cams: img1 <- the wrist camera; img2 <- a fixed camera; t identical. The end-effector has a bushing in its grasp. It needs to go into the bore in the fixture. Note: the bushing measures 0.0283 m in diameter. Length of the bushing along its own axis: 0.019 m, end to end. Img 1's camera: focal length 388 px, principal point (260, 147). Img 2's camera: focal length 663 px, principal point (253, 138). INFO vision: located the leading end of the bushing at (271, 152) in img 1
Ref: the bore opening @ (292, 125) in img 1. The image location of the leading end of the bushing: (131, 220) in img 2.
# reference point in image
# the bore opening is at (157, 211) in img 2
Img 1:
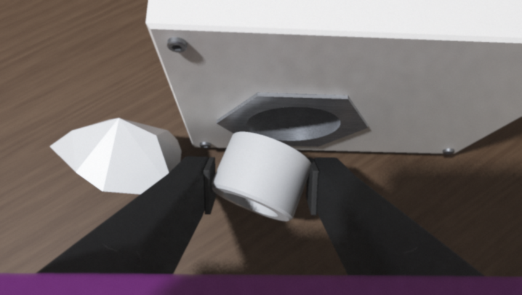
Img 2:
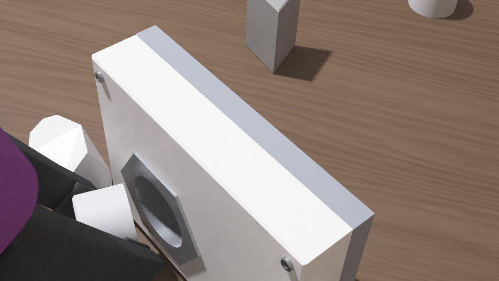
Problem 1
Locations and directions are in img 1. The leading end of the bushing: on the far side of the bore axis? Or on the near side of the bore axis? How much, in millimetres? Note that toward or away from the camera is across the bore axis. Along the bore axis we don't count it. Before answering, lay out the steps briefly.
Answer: Img 1: leading end at (271, 152), bore at (292, 125)
Img 2: leading end at (131, 220), bore at (157, 211)
Let g be the gap along the axis, d the offset away from img 1's camera, and s the offset to the right in img 1
s ≈ -7.1 mm
In img 1 it looks 8.8 mm out along the axis: 0.93 g + 0.36 d + 0.01 s = 8.8
In img 2 it looks -2.4 mm across the axis (down is positive): 0.62 d + 0.78 s = -2.4
Solving: g = 7.6 mm, d = 5.1 mm
=> Far side, 5.1 mm
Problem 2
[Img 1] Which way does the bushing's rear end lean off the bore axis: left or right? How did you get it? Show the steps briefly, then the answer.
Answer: Leading end at (271, 152)
10 mm back along its center line: (260, 179)
If it were straight, that would be at (271, 181)
The difference has a component of 11.0 px left
At about 3.07 px/mm, that's 11.0 / 3.07 = 3.6 mm
Its rear end leans asin(3.6 / 10) = 21° that way, so its leading end points right
=> Left
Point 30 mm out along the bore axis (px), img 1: (294, 218)
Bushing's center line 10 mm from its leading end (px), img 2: (104, 227)
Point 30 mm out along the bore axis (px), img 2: (86, 255)
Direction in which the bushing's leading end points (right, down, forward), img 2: [0.94, -0.23, 0.24]
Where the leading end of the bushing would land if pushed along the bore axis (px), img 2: (148, 209)
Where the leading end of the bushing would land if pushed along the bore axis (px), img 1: (271, 131)
